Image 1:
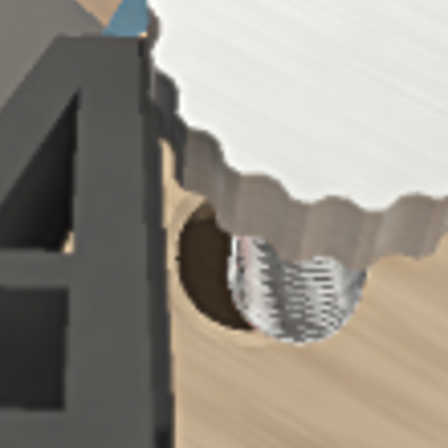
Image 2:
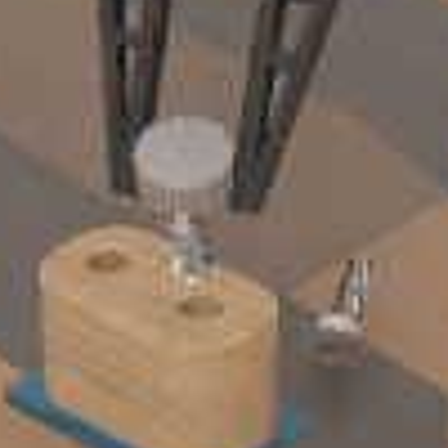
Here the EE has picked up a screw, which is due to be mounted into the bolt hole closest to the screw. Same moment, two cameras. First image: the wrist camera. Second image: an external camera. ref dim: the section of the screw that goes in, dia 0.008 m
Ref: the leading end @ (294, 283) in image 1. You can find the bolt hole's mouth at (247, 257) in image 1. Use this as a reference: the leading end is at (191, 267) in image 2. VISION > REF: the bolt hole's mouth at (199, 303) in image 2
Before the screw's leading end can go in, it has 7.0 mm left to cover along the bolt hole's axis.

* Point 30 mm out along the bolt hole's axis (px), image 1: (305, 203)
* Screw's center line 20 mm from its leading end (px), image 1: (325, 136)
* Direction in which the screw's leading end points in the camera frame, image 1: [0.01, 0.59, 0.80]
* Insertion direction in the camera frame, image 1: [-0.01, 0.33, 0.95]
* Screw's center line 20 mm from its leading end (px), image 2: (187, 198)
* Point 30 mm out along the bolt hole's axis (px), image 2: (199, 171)
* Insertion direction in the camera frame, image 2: [-0.01, 0.81, 0.59]
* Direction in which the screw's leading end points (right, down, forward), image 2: [0.04, 0.60, 0.80]
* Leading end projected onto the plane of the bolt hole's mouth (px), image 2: (191, 297)
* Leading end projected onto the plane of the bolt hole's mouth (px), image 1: (281, 292)
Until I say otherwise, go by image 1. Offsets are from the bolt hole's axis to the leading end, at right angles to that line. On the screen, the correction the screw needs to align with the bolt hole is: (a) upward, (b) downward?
(a) upward
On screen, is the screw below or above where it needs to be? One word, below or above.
below
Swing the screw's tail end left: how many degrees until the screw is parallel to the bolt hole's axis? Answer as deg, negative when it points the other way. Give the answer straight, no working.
-1
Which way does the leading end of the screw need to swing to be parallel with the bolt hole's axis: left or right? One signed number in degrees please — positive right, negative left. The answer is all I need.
-1
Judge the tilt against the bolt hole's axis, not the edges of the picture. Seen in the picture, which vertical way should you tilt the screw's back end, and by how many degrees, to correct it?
Down, 17°
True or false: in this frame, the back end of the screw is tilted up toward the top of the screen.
True
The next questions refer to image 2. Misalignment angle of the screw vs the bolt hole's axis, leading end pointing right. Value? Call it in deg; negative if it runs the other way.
2
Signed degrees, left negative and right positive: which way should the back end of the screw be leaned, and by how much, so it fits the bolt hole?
+2°
